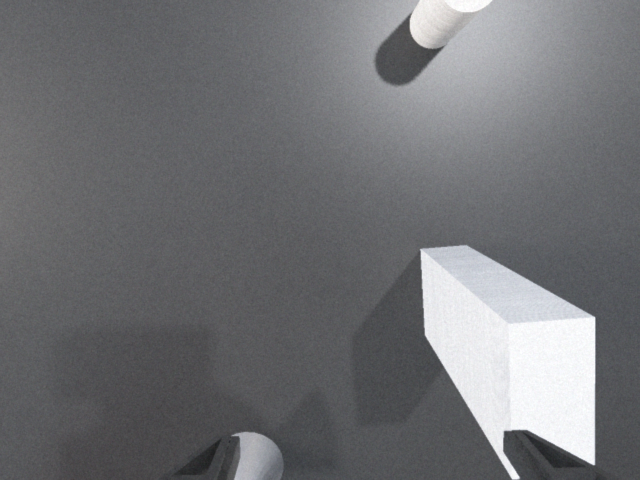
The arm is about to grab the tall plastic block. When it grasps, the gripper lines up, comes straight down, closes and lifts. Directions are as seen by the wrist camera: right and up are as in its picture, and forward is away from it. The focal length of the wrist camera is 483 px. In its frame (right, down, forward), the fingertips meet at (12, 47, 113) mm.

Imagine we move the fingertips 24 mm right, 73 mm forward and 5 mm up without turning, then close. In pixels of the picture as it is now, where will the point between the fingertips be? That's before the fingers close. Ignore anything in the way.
(413, 349)

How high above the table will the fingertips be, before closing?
79 mm

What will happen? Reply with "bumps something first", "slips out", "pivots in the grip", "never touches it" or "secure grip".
bumps something first

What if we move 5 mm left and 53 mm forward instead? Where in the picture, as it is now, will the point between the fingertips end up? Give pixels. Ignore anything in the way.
(340, 378)
